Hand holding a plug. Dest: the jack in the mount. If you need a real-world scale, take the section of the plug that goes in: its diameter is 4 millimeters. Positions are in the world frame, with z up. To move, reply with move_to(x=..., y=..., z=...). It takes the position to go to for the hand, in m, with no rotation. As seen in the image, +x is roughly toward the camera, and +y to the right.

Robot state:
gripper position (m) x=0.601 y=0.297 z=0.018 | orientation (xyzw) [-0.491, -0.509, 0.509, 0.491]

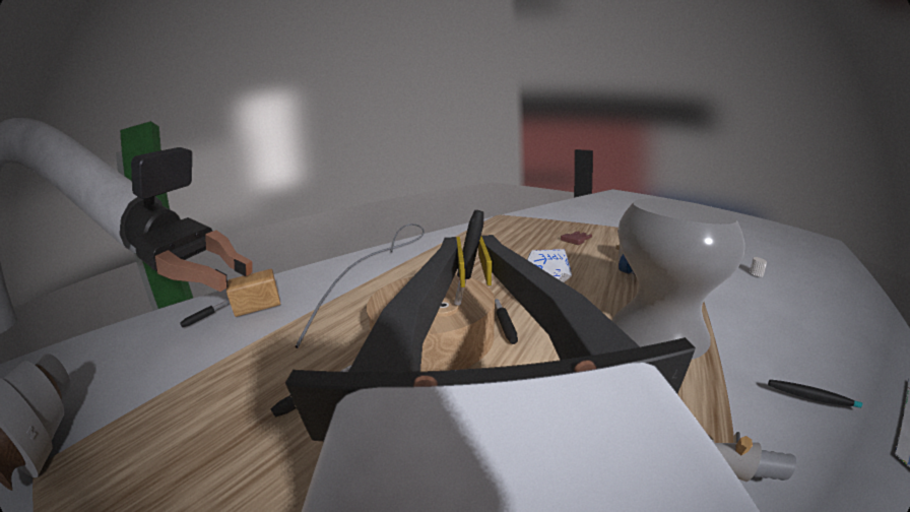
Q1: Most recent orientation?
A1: [-0.491, -0.509, 0.509, 0.491]
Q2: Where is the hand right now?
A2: x=0.601 y=0.297 z=0.018
